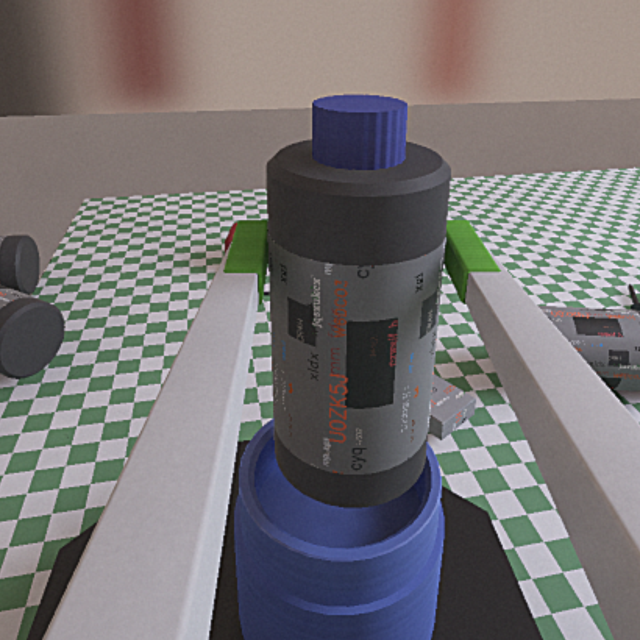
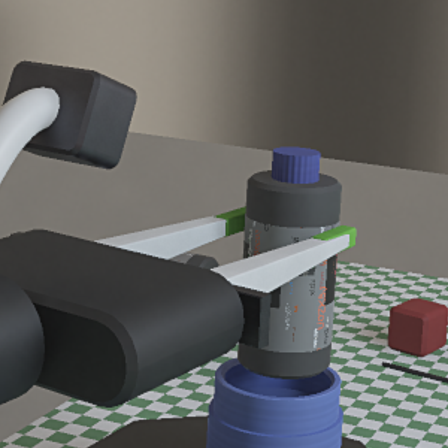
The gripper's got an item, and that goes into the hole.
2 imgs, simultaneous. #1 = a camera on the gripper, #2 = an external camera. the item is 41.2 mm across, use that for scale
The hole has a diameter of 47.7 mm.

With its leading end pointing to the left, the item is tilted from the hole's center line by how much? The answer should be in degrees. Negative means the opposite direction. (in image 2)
0
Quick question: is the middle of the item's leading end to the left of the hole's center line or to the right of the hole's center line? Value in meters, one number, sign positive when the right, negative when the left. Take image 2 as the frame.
+0.0021
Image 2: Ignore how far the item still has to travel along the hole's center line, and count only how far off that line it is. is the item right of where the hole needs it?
yes
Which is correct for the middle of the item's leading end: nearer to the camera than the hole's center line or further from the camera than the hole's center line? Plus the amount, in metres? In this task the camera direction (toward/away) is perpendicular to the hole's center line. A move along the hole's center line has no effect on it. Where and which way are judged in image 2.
nearer, 0.0017 m
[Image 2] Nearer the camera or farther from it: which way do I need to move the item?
Farther from it.
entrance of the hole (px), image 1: (339, 466)
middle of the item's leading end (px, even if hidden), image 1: (349, 449)
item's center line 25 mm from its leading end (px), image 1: (352, 374)
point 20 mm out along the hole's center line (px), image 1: (341, 408)
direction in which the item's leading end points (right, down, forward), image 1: [-0.01, 0.94, 0.35]
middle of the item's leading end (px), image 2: (283, 363)
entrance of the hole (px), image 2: (278, 375)
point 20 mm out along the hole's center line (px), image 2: (281, 332)
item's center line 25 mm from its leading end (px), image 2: (286, 309)
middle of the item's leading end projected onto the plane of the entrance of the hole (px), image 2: (282, 377)
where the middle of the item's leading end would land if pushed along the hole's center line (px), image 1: (349, 467)
